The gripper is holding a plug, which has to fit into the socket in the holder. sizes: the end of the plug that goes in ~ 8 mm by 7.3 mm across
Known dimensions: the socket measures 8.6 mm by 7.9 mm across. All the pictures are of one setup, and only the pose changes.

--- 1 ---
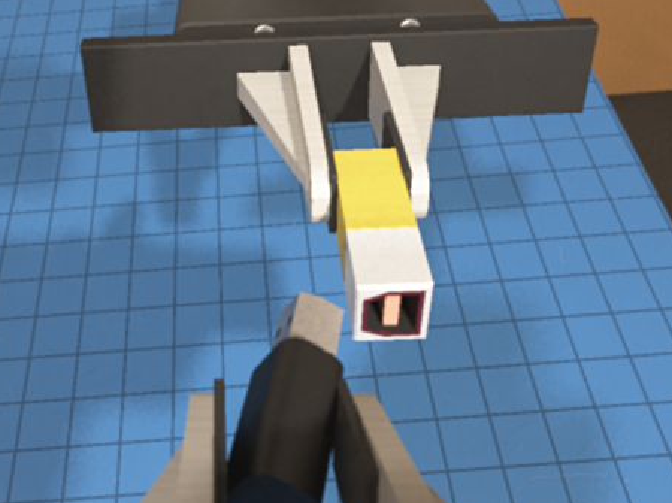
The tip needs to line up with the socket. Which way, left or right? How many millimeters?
Right, 13 mm

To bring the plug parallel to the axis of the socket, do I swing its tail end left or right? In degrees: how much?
Right, 13 degrees

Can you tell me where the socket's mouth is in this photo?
(392, 314)

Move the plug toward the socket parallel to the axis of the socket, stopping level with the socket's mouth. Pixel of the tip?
(309, 307)

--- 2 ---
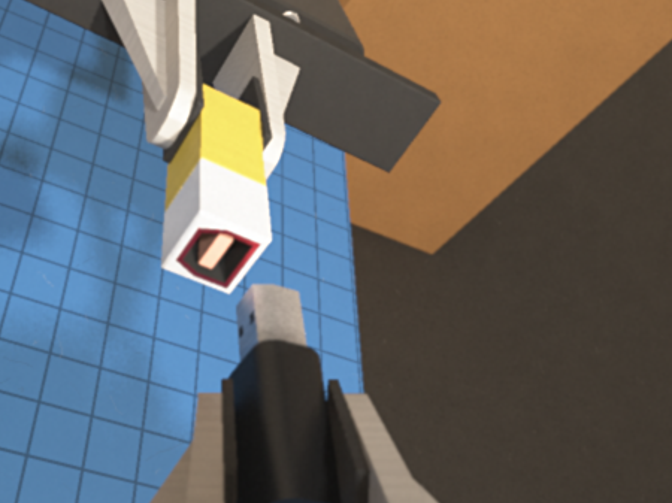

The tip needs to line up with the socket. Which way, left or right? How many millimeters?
Left, 7 mm

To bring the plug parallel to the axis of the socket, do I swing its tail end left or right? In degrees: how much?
Left, 2 degrees

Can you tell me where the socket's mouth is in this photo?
(215, 255)

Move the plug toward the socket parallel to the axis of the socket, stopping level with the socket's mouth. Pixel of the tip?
(264, 296)

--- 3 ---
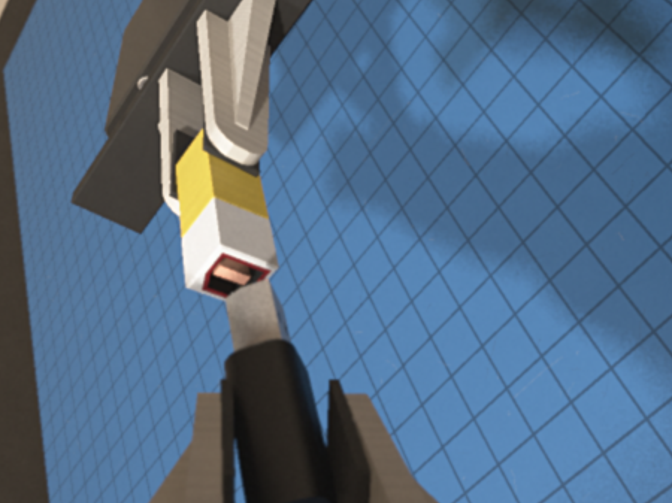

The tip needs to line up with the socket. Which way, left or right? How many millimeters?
Left, 3 mm

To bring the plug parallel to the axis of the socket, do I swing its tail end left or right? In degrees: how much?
Left, 1 degree

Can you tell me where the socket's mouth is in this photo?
(232, 278)

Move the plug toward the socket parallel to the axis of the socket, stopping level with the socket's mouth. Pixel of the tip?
(240, 223)

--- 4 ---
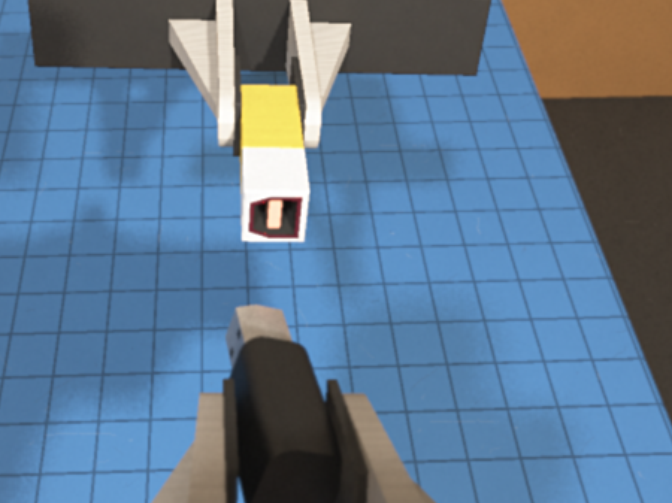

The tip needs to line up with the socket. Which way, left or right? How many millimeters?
Right, 5 mm

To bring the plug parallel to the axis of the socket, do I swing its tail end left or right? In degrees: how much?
Left, 8 degrees

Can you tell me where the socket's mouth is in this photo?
(274, 217)

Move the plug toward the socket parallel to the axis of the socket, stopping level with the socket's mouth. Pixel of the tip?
(248, 211)

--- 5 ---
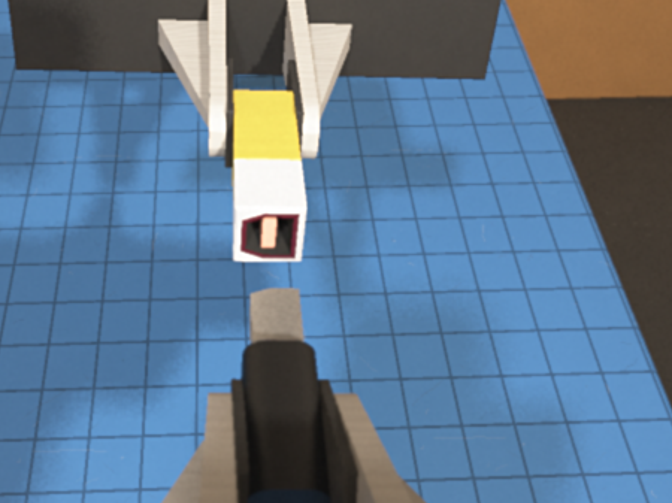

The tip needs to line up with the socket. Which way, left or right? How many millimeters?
0 mm

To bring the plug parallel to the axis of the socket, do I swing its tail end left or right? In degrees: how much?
0 degrees

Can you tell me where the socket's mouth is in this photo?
(269, 236)

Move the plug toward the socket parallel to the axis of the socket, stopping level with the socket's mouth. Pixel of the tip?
(269, 236)
